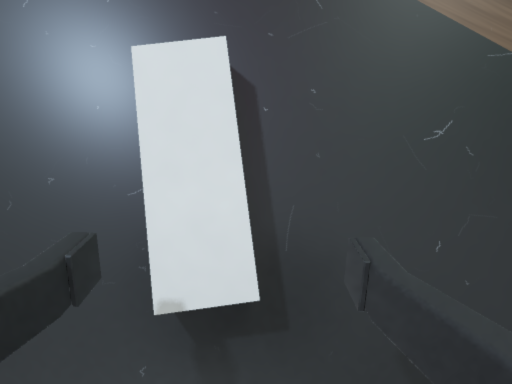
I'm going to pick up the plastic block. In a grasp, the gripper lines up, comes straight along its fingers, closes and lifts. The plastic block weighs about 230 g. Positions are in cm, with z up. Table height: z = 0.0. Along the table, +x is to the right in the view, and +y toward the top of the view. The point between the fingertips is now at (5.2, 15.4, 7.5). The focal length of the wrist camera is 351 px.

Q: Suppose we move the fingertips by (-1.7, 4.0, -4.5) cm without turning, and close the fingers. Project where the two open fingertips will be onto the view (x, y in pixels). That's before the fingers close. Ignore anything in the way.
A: (106, 178) and (288, 182)

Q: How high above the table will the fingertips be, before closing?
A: 3.0 cm

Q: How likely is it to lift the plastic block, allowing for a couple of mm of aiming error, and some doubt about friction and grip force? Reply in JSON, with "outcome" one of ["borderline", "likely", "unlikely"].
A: {"outcome": "likely"}
